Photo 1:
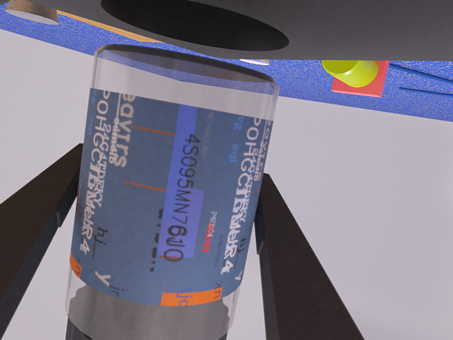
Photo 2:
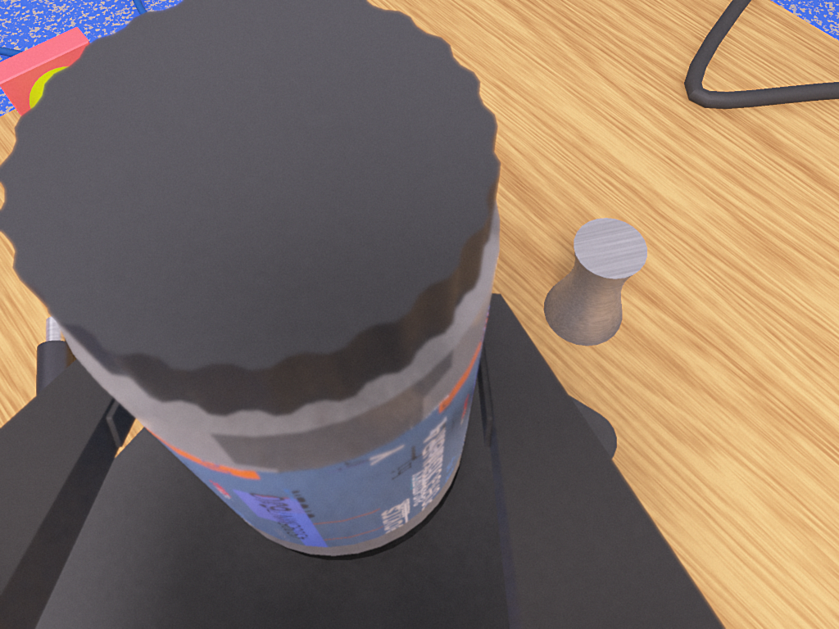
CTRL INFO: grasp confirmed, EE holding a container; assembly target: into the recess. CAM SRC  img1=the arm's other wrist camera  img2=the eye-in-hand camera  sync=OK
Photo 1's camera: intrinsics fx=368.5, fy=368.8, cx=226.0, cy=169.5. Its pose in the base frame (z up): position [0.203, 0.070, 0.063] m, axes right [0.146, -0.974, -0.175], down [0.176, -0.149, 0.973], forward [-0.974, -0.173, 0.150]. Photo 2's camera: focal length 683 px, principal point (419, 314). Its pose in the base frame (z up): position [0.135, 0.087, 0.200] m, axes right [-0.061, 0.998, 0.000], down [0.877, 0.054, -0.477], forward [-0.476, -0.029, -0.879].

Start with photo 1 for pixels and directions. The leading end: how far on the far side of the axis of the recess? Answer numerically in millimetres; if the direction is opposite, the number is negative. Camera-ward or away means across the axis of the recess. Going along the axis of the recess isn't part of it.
-1.6
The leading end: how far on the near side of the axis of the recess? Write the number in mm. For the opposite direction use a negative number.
1.6
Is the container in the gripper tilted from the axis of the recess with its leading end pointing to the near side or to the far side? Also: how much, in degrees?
0 degrees
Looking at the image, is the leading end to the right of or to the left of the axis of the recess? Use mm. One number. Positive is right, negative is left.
-0.1
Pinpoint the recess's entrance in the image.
(197, 28)
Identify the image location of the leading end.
(191, 66)
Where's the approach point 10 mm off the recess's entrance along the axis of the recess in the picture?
(192, 61)
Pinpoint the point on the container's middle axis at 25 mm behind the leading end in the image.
(178, 145)
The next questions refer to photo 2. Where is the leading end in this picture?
(340, 427)
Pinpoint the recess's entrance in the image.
(345, 436)
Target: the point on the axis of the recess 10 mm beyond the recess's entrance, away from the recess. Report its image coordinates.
(341, 423)
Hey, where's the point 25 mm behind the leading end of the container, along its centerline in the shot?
(327, 385)
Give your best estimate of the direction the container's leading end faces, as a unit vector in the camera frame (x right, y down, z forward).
[0.00, 0.48, 0.88]
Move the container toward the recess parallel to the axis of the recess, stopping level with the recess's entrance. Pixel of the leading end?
(345, 443)
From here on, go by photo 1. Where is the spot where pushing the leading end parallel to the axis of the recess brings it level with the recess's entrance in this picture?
(197, 27)
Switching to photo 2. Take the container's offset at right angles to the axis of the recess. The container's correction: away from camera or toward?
Away from the camera.
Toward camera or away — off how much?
1.6 mm toward the camera.
